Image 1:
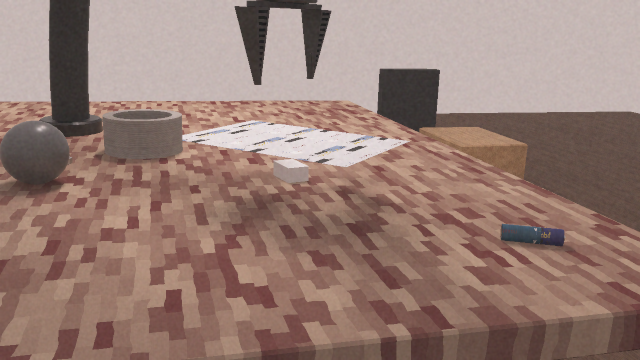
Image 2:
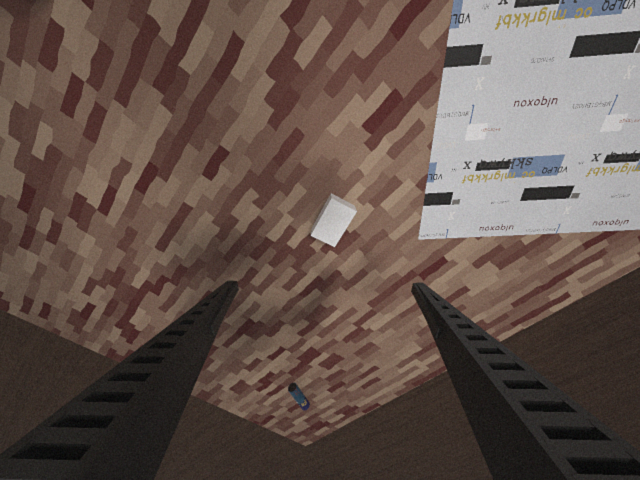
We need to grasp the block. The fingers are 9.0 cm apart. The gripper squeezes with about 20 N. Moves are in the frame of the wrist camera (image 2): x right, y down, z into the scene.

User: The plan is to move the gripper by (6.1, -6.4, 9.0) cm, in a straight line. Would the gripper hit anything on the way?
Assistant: Yes

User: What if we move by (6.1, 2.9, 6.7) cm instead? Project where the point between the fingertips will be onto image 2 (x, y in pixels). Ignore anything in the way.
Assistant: (397, 305)

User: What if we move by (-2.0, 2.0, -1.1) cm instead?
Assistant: (281, 333)

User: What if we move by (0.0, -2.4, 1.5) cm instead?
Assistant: (323, 240)

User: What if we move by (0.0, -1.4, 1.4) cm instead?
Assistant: (323, 256)
